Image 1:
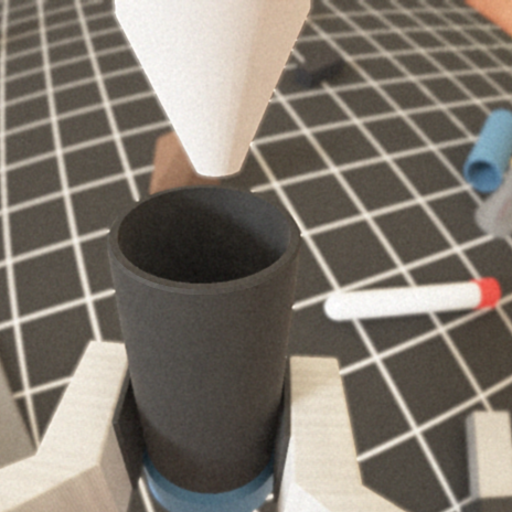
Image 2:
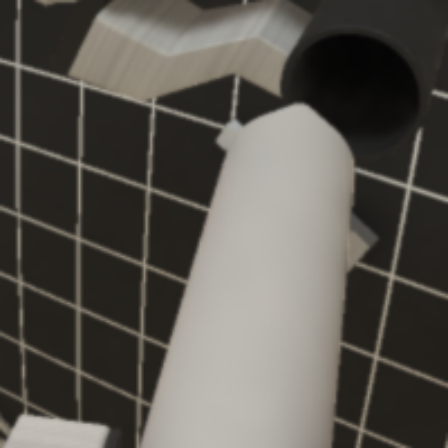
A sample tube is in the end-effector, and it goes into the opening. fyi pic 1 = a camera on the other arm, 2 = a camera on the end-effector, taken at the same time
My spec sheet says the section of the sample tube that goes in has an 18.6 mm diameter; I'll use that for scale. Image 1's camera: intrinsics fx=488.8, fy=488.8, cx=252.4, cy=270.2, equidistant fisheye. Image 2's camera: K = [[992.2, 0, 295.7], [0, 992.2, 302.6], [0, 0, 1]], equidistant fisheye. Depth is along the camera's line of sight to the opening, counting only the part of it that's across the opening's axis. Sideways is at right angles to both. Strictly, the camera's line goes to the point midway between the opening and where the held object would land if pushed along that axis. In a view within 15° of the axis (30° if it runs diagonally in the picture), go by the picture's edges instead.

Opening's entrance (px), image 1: (203, 228)
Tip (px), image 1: (218, 169)
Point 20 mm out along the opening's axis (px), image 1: (203, 76)
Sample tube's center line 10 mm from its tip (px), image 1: (215, 75)
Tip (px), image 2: (299, 116)
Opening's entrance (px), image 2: (353, 95)
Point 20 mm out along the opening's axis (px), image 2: (330, 151)
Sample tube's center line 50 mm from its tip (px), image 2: (262, 313)
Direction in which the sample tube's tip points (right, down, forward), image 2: [0.09, -0.61, 0.79]
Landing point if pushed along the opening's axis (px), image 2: (315, 87)
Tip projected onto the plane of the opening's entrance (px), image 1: (217, 257)

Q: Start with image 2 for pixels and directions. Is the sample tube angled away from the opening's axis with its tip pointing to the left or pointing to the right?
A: Left

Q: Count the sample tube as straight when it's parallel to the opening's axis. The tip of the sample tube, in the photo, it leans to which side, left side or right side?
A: left

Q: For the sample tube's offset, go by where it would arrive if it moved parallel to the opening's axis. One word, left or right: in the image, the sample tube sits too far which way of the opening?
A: left

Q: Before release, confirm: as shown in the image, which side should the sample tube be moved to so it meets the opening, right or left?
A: Right
